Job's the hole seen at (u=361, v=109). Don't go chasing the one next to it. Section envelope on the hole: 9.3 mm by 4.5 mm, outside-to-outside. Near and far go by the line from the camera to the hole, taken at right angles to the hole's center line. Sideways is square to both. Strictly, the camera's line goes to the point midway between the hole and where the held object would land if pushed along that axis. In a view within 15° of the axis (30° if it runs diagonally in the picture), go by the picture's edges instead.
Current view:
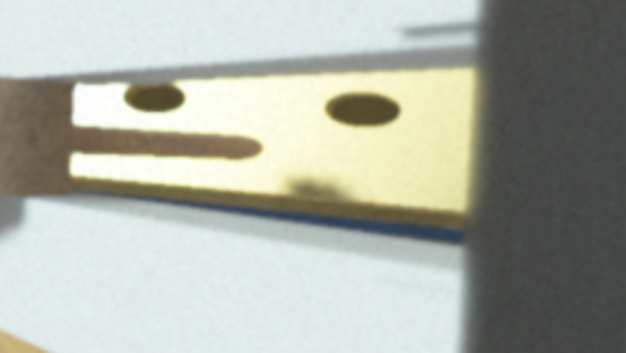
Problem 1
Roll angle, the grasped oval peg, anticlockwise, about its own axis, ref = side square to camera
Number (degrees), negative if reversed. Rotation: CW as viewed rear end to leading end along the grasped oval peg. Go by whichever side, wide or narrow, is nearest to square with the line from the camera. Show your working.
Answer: Across its leading end, its midline runs from (233, 161) to (235, 133)
Square to the camera, that would run from (233, 161) to (235, 133)
So it's rolled about 0°
Answer: 0
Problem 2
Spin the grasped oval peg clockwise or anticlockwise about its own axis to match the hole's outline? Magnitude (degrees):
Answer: 1° clockwise
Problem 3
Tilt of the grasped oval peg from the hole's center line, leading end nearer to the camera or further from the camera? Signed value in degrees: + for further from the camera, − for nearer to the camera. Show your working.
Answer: Leading end at (234, 147)
30 mm back along its center line: (99, 140)
If it were straight, that would be at (143, 100)
The difference has a component of 16.9 px further from the camera
At about 8.23 px/mm, that's 16.9 / 8.23 = 2.1 mm
Its rear end leans asin(2.1 / 30) = 4° that way, so its leading end points nearer to the camera
Answer: -4
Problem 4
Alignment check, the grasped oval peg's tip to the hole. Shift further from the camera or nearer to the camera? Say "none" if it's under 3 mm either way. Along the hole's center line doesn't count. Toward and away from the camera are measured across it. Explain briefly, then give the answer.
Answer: Leading end at (234, 147), hole at (361, 109)
Gap along the axis ≈ 9.8 mm
Pushed straight in, it lands at (258, 159)
Its miss has a component of 56.3 px further from the camera
Scale that way ≈ 7.54 px/mm
Offset = 56.3 / 7.54 = 7.5 mm
Answer: nearer
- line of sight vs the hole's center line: 18°
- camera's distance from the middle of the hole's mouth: 19.5 cm
